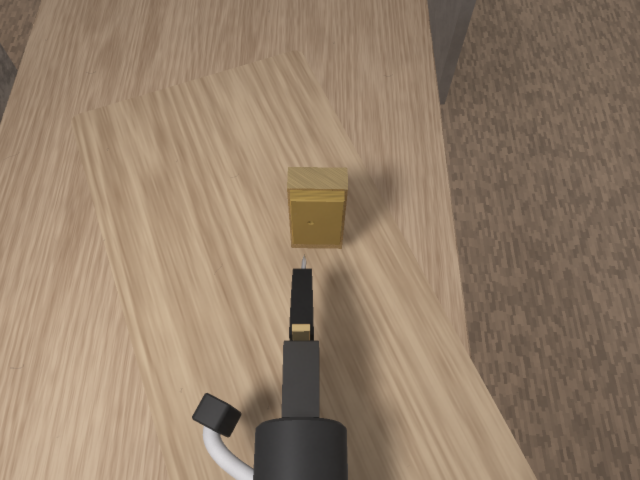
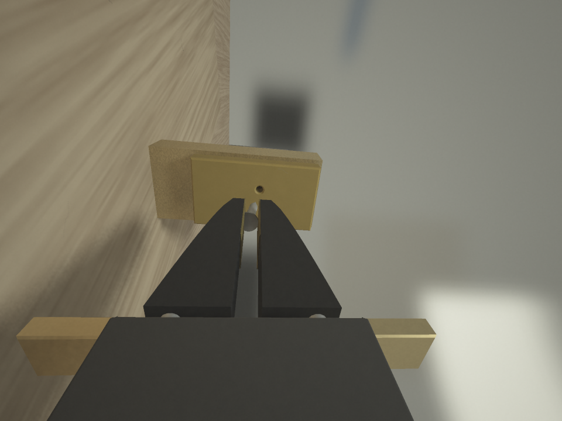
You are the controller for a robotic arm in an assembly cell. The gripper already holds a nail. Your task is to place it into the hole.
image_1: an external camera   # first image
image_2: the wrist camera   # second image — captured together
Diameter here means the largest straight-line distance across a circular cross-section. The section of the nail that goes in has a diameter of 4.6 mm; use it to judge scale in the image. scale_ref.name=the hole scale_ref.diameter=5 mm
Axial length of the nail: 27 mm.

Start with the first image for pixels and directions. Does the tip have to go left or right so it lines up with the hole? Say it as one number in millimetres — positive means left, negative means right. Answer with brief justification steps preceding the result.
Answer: Tip at (304, 254), hole at (310, 222)
Gap along the axis ≈ 33.7 mm
Pushed straight in, it lands at (305, 223)
Its miss has a component of 5.2 px left
Scale that way ≈ 1.03 px/mm
Offset = 5.2 / 1.03 = 5.0 mm
Answer: -5.0
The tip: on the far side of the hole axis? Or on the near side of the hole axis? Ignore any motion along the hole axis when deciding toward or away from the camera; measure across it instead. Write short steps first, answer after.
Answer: The first image: tip at (304, 254), hole at (310, 222)
The second image: tip at (255, 202), hole at (259, 189)
Let g be the gap along the axis, d the offset away from the first image's camera, and s the offset to the right in the first image
s ≈ -5.1 mm
In the first image it looks 30.3 mm out along the axis: 0.87 g + 0.49 d = 30.3
In the second image it looks -1.9 mm across the axis (right is positive): -1.0 d = -1.9
Solving: g = 33.8 mm, d = 1.9 mm
Answer: far side
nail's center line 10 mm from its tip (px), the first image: (303, 264)
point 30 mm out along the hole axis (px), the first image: (310, 250)
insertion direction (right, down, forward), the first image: [0.01, -0.89, 0.46]
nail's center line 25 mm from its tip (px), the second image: (248, 220)
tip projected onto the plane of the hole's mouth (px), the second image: (257, 182)
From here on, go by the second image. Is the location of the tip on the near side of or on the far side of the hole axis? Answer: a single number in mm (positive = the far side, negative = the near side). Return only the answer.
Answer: -5.1
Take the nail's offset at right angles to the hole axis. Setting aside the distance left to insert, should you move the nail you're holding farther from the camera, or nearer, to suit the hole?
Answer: Farther
